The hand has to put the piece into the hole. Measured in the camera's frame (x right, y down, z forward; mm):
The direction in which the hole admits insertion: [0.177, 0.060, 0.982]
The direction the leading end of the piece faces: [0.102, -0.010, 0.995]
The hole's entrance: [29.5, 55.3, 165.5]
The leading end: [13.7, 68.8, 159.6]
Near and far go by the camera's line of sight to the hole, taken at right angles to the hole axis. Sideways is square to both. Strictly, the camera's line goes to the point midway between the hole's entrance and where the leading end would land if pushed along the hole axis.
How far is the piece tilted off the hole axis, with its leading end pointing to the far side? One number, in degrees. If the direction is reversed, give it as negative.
-3
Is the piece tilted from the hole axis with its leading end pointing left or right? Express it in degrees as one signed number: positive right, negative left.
-5
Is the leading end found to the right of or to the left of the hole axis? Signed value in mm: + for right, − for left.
-12.3
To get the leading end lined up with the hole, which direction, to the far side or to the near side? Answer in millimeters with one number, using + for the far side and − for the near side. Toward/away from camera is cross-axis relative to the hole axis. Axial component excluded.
-16.0
